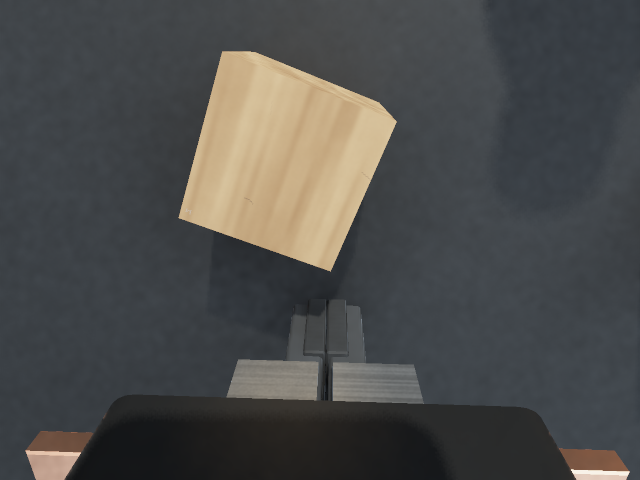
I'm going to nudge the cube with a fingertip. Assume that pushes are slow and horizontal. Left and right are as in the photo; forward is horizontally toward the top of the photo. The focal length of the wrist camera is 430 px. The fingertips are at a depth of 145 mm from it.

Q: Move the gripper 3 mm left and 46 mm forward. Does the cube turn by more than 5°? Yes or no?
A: Yes
